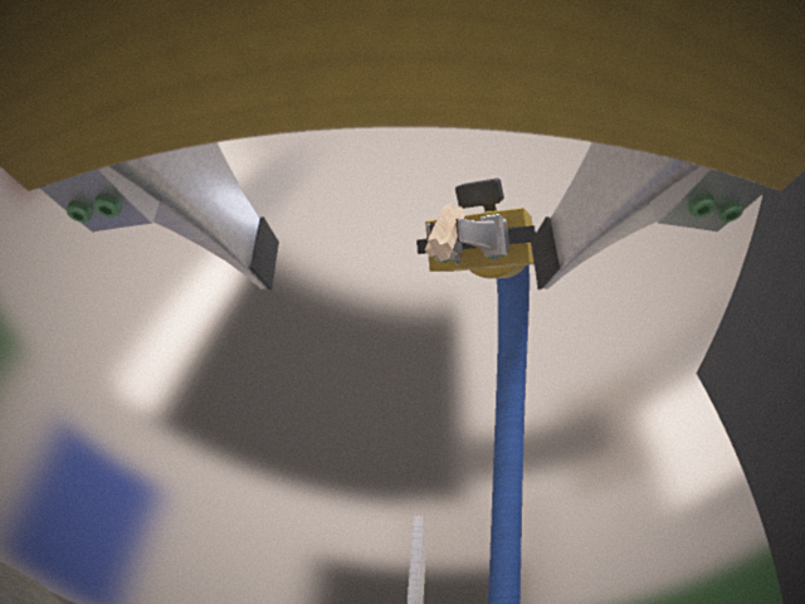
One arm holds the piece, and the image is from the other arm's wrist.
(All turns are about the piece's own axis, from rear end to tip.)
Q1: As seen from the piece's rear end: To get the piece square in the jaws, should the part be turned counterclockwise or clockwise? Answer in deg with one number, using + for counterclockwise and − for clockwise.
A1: 12
